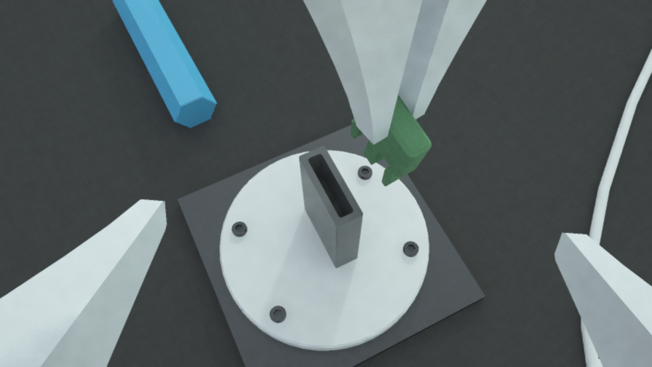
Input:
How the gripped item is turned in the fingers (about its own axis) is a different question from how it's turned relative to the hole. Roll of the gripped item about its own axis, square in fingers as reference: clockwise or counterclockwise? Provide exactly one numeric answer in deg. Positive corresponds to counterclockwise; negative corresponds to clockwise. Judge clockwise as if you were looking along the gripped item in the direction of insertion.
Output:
-3

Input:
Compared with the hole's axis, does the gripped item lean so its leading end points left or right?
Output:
Left

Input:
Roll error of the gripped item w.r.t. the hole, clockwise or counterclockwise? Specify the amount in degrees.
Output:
Counterclockwise, 5°

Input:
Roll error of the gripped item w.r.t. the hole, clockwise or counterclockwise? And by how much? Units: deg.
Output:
Counterclockwise, 5°

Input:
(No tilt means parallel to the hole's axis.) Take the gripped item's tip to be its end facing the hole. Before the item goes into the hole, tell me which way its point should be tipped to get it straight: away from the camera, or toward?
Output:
Toward

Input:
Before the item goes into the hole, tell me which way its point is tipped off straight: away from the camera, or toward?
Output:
Away

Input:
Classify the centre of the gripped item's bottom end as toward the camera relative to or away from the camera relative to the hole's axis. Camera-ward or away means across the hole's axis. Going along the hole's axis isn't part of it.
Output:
Away
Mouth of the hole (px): [330, 184]
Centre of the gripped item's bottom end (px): [373, 156]
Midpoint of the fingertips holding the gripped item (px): [390, 123]
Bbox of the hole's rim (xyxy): [307, 152, 354, 218]
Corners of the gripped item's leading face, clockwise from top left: [349, 133], [361, 126], [396, 180], [384, 187]
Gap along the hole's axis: 5.9 mm
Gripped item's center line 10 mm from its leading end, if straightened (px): [375, 141]
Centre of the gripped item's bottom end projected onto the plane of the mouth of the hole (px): [371, 164]
